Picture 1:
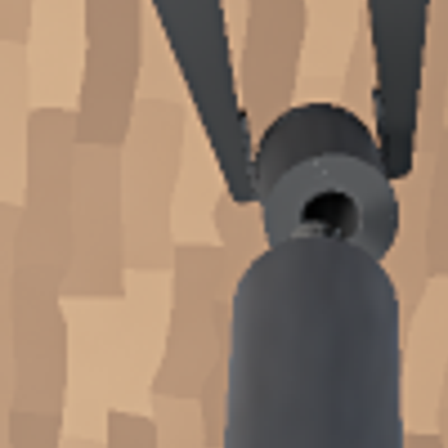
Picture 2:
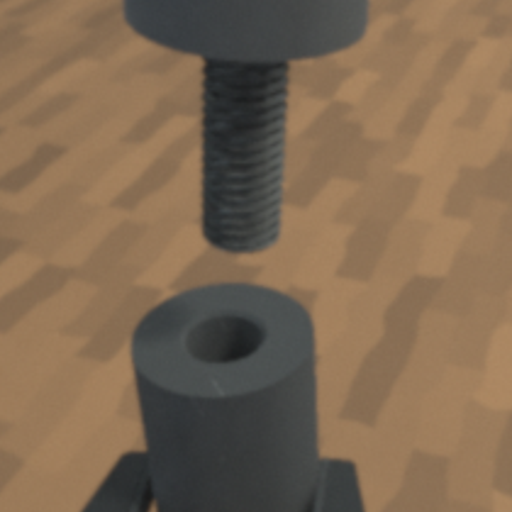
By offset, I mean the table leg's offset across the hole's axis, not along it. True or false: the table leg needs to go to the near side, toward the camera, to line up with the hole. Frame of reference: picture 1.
False
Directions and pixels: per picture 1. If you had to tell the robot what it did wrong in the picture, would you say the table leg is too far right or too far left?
I'd say it's too far left.
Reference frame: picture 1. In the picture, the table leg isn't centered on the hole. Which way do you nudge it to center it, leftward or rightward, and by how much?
Rightward, 3.0 mm
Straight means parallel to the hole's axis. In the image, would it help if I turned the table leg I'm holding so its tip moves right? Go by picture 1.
No
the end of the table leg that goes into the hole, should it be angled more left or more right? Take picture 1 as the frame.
left
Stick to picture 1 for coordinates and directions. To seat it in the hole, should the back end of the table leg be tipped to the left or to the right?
right
